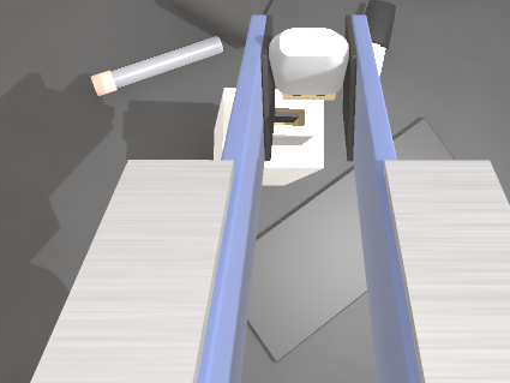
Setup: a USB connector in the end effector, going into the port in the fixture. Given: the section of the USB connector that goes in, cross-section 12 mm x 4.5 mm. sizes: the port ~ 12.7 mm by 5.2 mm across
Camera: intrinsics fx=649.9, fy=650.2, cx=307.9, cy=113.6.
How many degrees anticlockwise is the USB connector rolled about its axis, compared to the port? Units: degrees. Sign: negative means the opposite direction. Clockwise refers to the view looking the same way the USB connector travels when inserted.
0.0

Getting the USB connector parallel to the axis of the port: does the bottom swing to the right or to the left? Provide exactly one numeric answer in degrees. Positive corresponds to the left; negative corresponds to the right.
10.1

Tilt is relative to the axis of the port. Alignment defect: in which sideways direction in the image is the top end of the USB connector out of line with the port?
Left

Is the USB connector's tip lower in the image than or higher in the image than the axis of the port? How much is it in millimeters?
0.9 mm lower

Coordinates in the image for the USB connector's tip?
x=308, y=90

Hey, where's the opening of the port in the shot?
x=283, y=116

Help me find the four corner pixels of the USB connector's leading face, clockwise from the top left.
x=283, y=81, x=334, y=81, x=334, y=100, x=282, y=100

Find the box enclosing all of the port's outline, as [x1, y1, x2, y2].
[262, 107, 304, 126]

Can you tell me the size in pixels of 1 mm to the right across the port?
3.4

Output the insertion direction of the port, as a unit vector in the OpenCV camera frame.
[-0.17, 0.17, 0.97]

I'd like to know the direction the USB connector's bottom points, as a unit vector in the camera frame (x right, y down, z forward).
[0.00, 0.17, 0.98]

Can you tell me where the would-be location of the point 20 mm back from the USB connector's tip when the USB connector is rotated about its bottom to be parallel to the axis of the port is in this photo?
x=326, y=70

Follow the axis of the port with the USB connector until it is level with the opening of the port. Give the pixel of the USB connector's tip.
x=283, y=119
